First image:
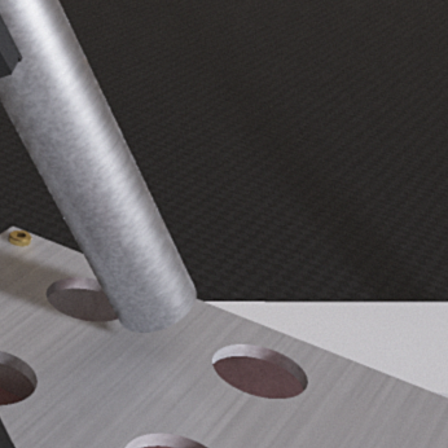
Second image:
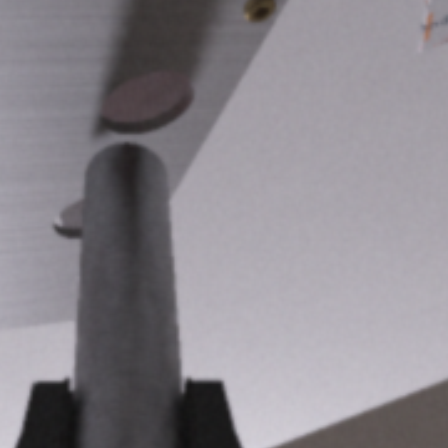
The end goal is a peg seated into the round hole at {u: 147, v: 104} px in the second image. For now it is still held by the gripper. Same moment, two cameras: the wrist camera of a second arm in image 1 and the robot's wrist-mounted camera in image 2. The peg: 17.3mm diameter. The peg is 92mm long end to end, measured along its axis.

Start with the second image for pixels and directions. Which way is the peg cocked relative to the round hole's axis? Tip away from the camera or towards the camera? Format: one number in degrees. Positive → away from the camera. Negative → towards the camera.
32.2
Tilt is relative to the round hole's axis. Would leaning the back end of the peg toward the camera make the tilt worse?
Yes
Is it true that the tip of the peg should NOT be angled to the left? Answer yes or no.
no
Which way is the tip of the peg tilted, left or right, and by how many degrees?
Right, 7.9 degrees
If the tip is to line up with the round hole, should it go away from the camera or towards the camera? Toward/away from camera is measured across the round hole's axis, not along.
Towards
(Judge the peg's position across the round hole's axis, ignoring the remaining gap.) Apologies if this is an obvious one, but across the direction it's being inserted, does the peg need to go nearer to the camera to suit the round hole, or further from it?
nearer
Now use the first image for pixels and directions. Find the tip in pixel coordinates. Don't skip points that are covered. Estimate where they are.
(156, 304)
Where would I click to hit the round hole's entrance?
(88, 298)
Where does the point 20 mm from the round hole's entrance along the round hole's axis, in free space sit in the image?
(103, 221)
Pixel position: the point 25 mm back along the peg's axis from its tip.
(112, 216)
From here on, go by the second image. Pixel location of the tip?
(126, 180)
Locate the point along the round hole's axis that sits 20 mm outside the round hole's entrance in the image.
(177, 191)
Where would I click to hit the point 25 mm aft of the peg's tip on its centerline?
(126, 247)
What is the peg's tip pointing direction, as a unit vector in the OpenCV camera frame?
[-0.02, -0.67, 0.74]
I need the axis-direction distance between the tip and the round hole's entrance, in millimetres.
6
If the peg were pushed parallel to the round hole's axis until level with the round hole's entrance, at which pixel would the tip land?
(117, 155)
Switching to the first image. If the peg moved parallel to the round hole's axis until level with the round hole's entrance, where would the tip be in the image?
(150, 328)
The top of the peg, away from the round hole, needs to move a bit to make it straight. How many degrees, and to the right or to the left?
30.5° to the right
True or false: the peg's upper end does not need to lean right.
false
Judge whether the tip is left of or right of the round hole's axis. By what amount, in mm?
15 mm right
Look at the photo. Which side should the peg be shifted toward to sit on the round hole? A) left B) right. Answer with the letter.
A
